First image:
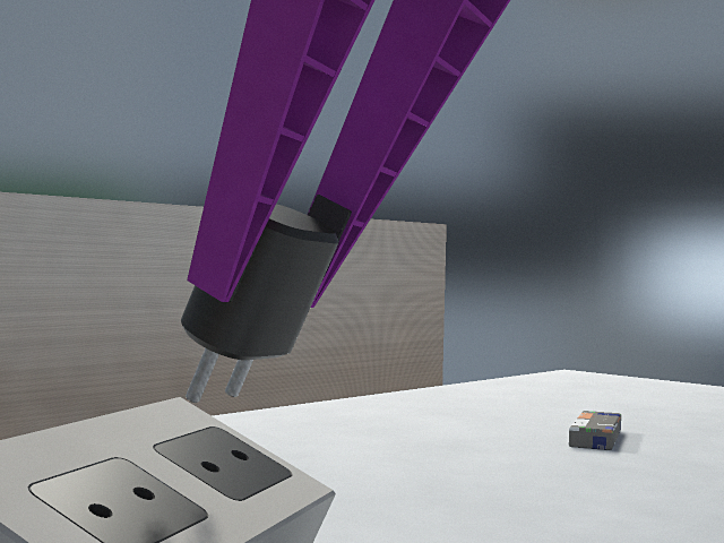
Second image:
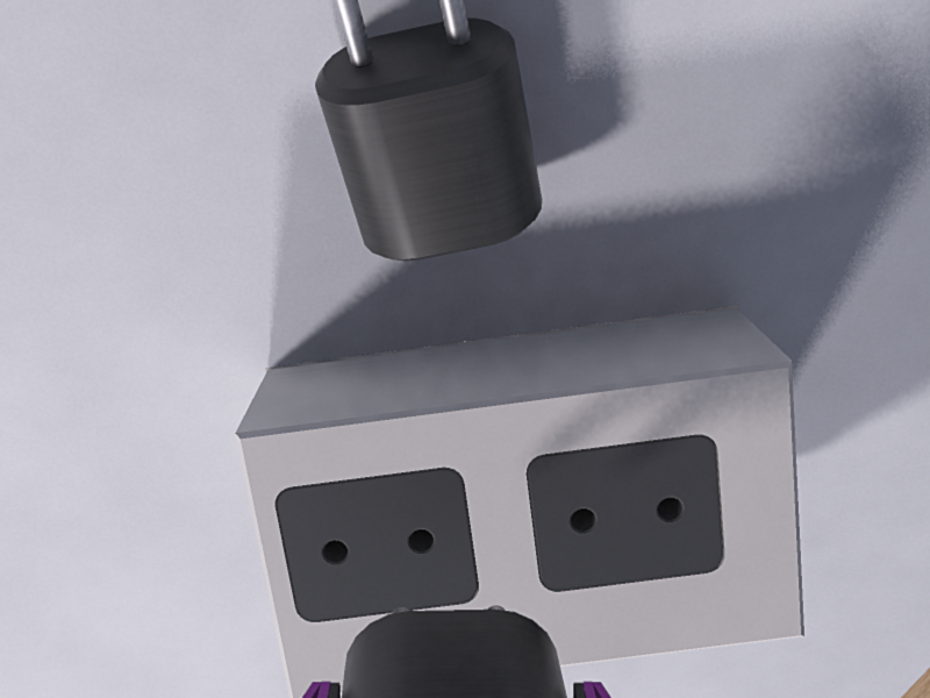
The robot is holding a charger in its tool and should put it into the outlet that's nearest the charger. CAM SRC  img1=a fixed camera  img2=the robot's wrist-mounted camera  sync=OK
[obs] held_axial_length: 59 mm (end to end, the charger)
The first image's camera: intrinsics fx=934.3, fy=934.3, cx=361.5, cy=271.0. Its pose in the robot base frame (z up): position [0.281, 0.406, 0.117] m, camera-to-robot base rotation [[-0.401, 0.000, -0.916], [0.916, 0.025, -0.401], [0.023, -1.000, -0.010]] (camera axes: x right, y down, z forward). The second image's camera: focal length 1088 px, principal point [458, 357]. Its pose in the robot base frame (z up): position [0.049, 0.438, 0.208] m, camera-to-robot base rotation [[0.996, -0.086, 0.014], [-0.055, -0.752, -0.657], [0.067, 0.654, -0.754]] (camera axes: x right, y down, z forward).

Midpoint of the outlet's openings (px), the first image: [225, 460]
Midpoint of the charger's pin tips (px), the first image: [212, 397]
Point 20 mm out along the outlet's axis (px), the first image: [250, 404]
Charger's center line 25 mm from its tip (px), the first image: [243, 321]
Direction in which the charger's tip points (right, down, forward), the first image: [-0.40, 0.90, 0.18]
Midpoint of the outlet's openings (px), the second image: [378, 546]
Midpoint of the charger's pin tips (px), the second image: [448, 614]
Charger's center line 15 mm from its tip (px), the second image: [450, 655]
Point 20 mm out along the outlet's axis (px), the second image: [372, 591]
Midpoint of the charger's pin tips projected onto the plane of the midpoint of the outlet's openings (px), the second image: [448, 565]
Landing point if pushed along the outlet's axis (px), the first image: [184, 459]
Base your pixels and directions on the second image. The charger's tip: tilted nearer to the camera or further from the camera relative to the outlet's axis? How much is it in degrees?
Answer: 0.2 deg further
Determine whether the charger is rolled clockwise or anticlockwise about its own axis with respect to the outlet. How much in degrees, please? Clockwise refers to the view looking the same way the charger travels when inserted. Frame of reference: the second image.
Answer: 7.6 deg clockwise
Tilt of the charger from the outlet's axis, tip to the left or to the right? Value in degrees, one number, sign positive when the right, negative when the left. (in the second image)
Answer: -1.4
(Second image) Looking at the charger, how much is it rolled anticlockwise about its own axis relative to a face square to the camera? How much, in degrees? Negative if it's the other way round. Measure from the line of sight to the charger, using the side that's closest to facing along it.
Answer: -2.8
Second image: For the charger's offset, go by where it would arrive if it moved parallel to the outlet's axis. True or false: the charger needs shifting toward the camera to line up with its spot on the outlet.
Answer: True
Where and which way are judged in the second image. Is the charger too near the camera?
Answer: No
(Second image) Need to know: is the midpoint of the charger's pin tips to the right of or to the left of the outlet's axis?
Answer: Right
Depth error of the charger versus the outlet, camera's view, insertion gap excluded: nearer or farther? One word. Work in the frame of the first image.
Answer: nearer
